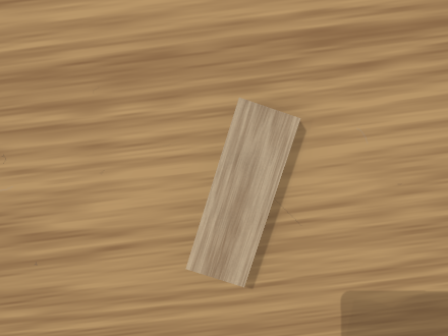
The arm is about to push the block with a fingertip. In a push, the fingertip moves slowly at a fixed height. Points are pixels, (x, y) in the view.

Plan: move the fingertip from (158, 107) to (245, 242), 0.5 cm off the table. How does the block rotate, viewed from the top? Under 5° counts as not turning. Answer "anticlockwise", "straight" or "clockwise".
anticlockwise
